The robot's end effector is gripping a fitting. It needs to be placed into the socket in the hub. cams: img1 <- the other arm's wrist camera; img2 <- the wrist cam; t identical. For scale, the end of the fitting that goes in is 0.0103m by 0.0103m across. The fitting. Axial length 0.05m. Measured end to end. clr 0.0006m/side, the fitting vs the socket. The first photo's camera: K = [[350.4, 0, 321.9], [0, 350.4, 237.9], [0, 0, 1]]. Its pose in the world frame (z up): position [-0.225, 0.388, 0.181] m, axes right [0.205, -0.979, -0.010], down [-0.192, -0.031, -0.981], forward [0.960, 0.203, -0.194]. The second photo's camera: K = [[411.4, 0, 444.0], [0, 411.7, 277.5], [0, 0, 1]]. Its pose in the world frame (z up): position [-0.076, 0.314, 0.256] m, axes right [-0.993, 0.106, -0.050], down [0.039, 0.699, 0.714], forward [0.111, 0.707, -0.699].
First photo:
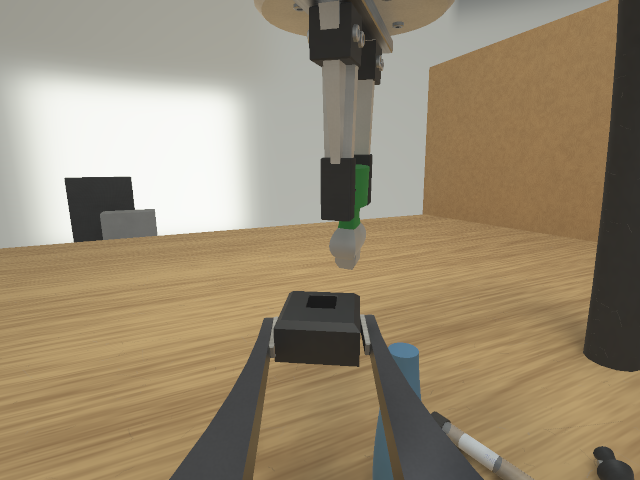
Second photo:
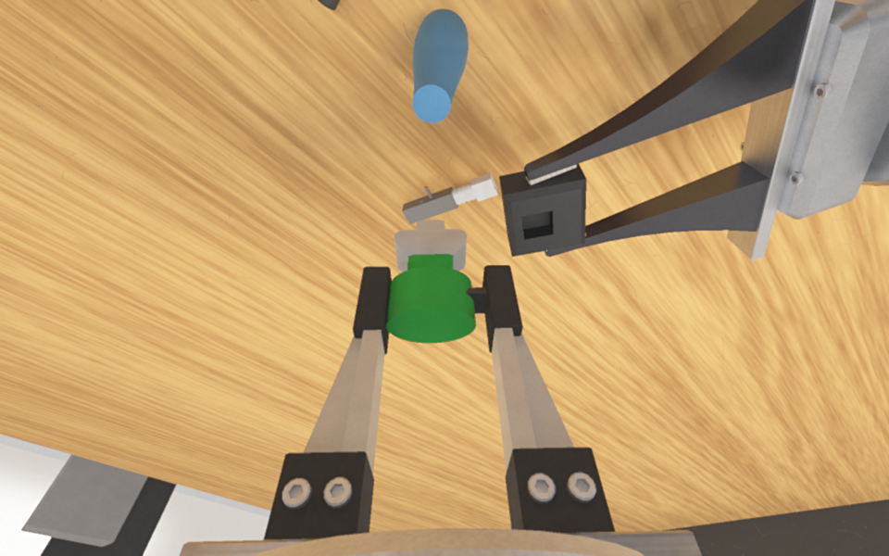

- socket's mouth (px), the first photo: (321, 301)
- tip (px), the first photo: (347, 266)
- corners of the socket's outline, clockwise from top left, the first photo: (309, 294), (337, 295), (335, 308), (305, 307)
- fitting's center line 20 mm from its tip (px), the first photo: (349, 228)
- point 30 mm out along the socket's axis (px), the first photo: (321, 228)
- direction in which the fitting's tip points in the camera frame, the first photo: [-0.03, 0.96, 0.29]
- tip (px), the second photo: (430, 227)
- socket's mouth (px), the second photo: (538, 225)
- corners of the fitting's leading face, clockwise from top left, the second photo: (421, 219), (439, 219), (439, 234), (422, 234)
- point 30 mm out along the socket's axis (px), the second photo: (554, 280)
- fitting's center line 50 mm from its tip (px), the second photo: (431, 326)
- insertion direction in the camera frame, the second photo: [-0.02, -0.69, 0.72]
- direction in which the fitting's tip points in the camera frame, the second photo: [-0.03, -0.67, 0.74]
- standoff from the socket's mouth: 0 mm
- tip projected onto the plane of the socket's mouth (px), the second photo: (430, 226)
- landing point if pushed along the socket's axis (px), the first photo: (347, 267)

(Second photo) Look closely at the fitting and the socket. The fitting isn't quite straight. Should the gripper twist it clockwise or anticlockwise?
anticlockwise

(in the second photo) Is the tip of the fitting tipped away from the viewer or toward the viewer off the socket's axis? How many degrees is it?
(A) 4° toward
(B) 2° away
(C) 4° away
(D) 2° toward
B

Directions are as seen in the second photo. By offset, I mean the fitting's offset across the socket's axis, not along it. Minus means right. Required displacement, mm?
-41 mm

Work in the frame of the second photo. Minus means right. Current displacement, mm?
41 mm

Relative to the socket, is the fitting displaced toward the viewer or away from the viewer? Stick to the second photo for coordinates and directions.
Toward the viewer

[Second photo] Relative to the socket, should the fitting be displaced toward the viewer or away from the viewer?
Away from the viewer
